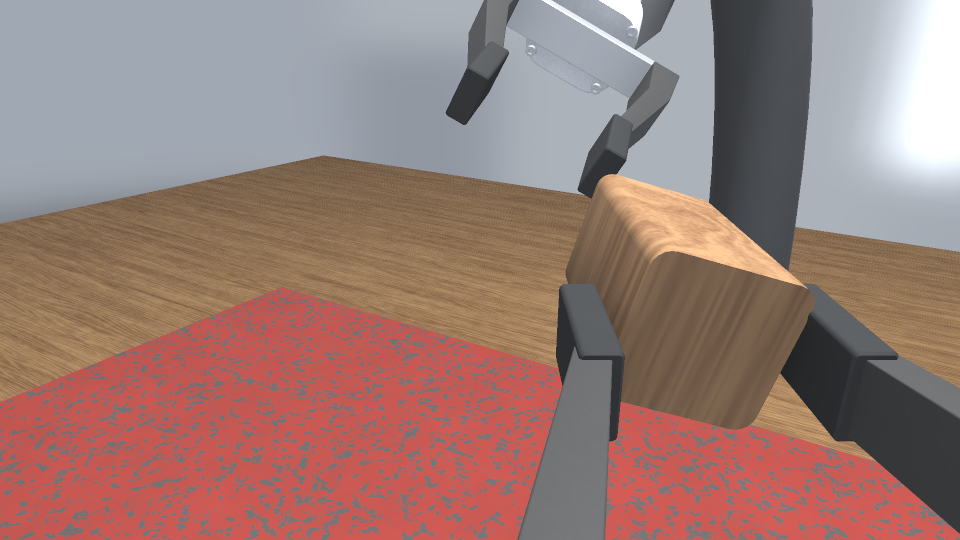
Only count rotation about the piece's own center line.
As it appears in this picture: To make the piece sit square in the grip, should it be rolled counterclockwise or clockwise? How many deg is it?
16° counterclockwise

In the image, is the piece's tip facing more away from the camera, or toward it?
away

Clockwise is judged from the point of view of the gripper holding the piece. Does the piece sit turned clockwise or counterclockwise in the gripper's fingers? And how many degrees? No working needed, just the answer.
16° clockwise

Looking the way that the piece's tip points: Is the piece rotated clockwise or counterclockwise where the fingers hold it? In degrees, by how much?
16° clockwise
